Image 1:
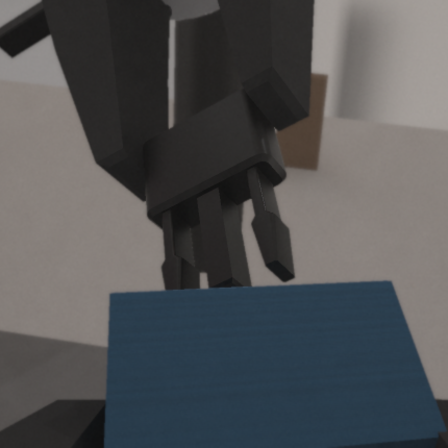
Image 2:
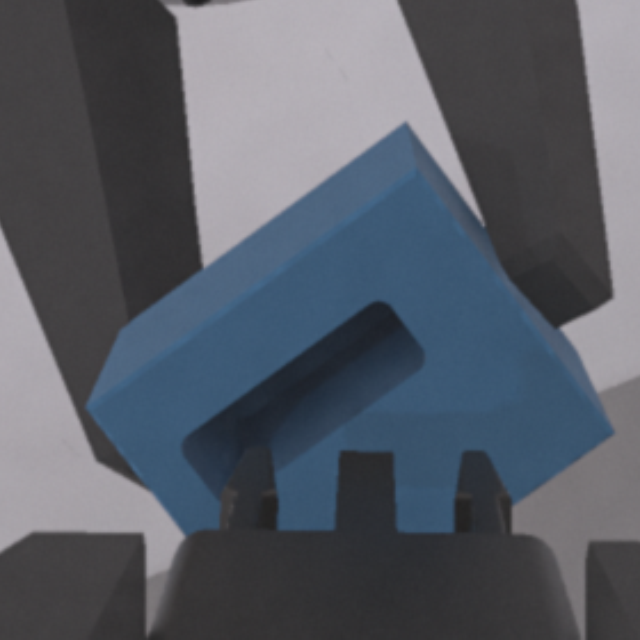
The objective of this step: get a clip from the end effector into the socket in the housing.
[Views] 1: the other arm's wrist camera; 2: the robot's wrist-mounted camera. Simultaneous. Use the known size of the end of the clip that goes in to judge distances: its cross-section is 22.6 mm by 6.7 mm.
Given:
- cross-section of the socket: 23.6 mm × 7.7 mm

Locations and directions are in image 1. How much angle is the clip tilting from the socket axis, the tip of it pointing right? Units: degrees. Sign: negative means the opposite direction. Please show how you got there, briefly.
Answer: Tip at (231, 293)
30 mm back along its center line: (210, 160)
If it were straight, that would be at (214, 168)
The difference has a component of 2.4 px left
At about 5.14 px/mm, that's 2.4 / 5.14 = 0.5 mm
Its rear end leans asin(0.5 / 30) = 1° that way, so its tip points right
Answer: 1
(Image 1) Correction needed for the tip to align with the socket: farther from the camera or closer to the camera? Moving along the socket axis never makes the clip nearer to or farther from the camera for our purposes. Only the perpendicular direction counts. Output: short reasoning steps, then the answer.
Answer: Image 1: tip at (231, 293), socket at (263, 332)
Image 2: tip at (366, 489), socket at (303, 402)
Let g be the gap along the axis, d the offset away from image 1's camera, and s the offset to the right in image 1
s ≈ -3.8 mm
In image 1 it looks 6.8 mm out along the axis: 0.84 g - 0.54 d - 0.01 s = 6.8
In image 2 it looks 6.5 mm out along the axis: 0.37 g + 0.81 d + 0.45 s = 6.5
Solving: g = 11.3 mm, d = 5.0 mm
Answer: Closer
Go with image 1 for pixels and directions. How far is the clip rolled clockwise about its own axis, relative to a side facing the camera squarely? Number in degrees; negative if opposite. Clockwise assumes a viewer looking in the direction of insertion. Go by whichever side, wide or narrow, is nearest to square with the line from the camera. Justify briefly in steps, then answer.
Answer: Across its tip, its midline runs from (179, 318) to (286, 268)
Square to the camera, that would run from (168, 305) to (293, 283)
So it's rolled about 26° clockwise
Answer: 26
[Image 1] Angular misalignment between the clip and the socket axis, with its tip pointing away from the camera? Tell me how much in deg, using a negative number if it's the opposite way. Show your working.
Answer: Tip at (231, 293)
30 mm back along its center line: (210, 160)
If it were straight, that would be at (214, 168)
The difference has a component of 8.9 px closer to the camera
At about 3.77 px/mm, that's 8.9 / 3.77 = 2.4 mm
Its rear end leans asin(2.4 / 30) = 5° that way, so its tip points farther from the camera
Answer: 5
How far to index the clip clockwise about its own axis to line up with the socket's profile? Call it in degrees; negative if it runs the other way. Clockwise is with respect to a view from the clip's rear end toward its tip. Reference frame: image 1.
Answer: -37
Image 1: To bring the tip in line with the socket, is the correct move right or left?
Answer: Right
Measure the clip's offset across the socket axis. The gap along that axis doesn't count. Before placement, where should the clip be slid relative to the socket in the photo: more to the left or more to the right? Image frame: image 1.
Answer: It should be slid more to the right.
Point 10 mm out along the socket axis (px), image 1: (253, 277)
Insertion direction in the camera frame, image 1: [0.15, 0.64, -0.76]
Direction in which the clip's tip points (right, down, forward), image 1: [0.17, 0.69, -0.70]
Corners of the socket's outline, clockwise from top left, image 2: (174, 444), (382, 294), (432, 361), (224, 510)
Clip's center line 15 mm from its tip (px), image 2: (365, 565)
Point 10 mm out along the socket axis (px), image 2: (299, 448)
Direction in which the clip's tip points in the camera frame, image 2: [0.02, 0.00, 1.00]
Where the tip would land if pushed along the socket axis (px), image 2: (364, 434)
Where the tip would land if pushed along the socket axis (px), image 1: (240, 356)
